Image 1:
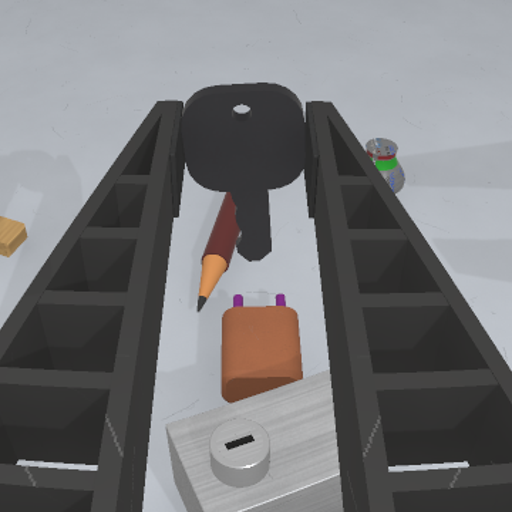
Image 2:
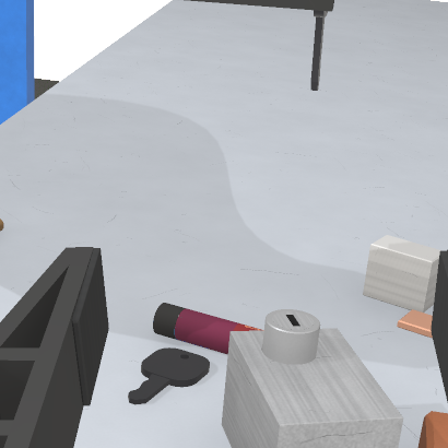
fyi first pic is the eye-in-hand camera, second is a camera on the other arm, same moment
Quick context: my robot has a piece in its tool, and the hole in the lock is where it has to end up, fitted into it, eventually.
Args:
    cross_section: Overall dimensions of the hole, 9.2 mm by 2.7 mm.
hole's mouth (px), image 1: (239, 442)
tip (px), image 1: (254, 258)
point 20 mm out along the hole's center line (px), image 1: (238, 404)
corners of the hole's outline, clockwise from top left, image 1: (224, 443), (251, 434), (254, 440), (227, 450)
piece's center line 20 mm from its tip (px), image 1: (248, 192)
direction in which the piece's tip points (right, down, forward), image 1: [0.06, 0.79, 0.61]
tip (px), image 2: (314, 89)
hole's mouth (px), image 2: (293, 320)
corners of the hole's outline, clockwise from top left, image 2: (285, 314), (292, 314), (300, 326), (293, 326)
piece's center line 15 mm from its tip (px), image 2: (318, 39)
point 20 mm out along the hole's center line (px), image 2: (299, 266)
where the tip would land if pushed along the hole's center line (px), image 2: (286, 325)
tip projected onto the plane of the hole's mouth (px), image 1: (254, 447)

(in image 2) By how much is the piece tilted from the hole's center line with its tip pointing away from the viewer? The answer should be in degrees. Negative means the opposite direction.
-4

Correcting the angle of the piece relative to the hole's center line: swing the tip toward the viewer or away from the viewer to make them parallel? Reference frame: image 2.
away

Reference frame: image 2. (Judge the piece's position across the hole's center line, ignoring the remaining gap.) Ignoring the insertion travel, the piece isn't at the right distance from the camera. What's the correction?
Move it farther from the camera.

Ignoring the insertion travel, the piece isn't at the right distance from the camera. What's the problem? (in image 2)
It's too close to the camera.

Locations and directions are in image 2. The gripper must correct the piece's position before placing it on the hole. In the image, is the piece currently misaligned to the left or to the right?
To the left

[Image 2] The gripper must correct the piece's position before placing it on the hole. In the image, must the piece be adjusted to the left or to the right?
To the right

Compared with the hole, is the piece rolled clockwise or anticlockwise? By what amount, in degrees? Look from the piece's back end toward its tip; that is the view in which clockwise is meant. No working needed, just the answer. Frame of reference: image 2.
23° clockwise

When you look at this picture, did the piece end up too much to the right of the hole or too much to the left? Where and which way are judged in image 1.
right

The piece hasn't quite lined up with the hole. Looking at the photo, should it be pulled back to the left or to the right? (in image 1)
It should be pulled back to the left.

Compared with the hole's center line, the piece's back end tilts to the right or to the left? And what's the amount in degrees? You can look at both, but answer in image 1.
3° left
